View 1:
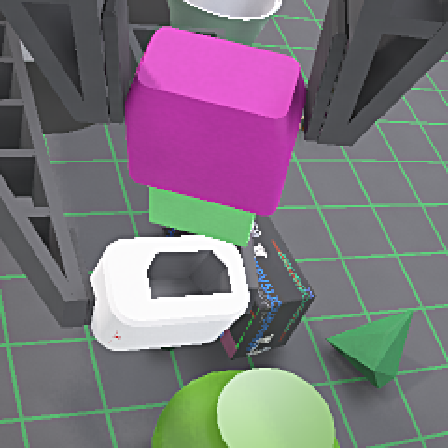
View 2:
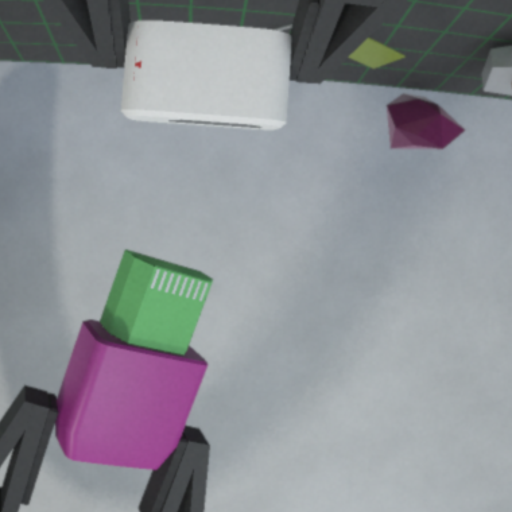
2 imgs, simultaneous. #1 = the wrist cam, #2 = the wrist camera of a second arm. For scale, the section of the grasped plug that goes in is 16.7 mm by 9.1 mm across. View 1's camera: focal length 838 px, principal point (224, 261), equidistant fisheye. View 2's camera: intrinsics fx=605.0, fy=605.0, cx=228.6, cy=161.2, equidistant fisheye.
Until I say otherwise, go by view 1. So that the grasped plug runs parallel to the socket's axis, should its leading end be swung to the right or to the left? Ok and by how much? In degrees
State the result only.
16° left
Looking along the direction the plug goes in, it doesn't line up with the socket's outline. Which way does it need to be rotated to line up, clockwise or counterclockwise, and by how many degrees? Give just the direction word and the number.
counterclockwise 27
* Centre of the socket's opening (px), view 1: (188, 273)
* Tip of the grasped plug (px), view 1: (205, 212)
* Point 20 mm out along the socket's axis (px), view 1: (223, 230)
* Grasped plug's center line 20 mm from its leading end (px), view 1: (211, 150)
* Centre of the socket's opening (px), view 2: (215, 123)
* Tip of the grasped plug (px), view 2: (173, 266)
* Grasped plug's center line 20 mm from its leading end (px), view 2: (138, 365)
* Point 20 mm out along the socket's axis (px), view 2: (207, 233)
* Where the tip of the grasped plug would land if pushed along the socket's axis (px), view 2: (183, 121)
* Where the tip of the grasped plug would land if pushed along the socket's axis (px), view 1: (160, 272)
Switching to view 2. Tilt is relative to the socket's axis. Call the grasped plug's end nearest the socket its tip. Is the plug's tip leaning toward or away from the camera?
It's leaning away from the camera.
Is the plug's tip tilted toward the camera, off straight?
No.
